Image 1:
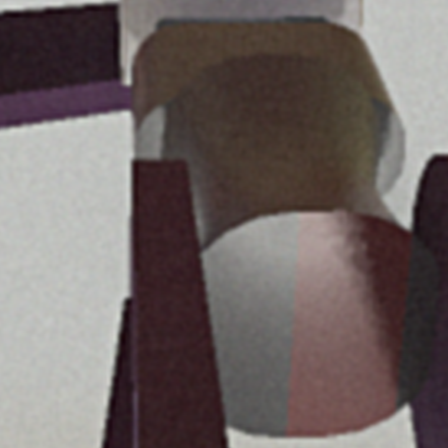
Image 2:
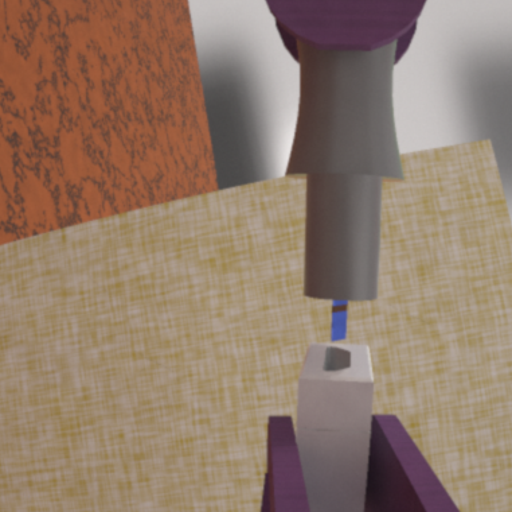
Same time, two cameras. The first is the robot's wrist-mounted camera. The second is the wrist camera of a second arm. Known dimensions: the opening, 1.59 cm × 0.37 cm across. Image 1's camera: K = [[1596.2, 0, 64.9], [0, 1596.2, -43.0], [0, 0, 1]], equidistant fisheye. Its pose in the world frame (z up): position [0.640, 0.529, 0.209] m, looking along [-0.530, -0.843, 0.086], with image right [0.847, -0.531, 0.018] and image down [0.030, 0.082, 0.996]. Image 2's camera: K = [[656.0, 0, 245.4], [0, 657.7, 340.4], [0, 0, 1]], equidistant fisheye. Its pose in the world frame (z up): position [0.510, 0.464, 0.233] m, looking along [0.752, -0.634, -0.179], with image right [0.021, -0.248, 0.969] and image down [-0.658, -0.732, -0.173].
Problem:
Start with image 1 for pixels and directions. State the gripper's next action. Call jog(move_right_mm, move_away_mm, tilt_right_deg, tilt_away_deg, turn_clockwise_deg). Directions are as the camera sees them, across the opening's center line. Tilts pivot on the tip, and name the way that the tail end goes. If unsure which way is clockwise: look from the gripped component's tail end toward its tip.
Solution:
jog(0.0, 0.0, 0, 0, 0)
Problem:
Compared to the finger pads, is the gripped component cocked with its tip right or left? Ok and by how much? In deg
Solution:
0°
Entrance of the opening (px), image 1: x=243, y=36
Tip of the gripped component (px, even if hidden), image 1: x=246, y=51
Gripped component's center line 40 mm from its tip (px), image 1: x=298, y=274
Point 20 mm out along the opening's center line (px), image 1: x=264, y=127
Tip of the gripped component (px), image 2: x=339, y=332
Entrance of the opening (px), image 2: x=337, y=358
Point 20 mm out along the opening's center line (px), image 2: x=343, y=215
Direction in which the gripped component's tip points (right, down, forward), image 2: [-0.02, 0.98, 0.20]
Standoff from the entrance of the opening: 0.004 m
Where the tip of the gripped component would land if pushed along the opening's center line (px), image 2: x=337, y=358
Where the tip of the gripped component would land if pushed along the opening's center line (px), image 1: x=243, y=36
